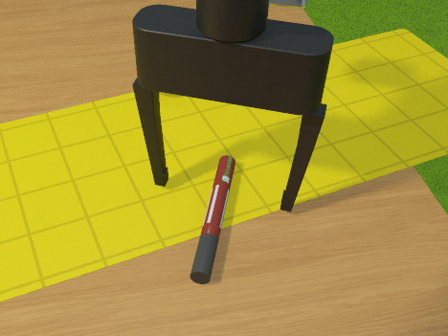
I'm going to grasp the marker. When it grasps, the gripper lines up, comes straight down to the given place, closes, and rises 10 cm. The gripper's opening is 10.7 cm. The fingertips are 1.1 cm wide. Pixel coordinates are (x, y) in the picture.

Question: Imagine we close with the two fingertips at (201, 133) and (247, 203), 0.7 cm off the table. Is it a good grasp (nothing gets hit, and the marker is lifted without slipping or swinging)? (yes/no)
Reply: no
